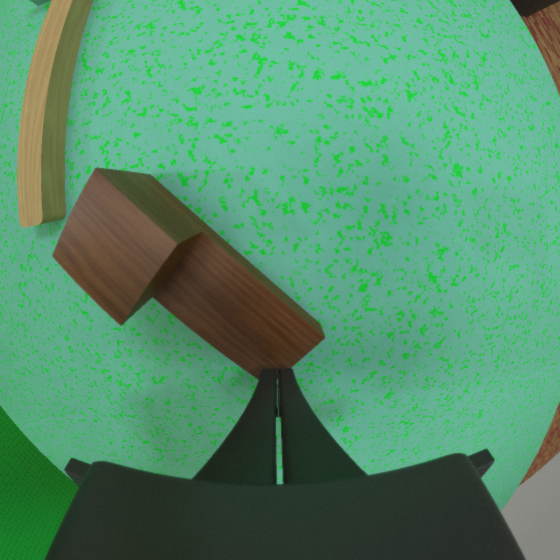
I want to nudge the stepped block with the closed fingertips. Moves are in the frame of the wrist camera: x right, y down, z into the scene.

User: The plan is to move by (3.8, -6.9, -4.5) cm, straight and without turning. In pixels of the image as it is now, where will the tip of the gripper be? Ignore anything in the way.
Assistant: (406, 183)

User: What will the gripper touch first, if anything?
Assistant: Nothing
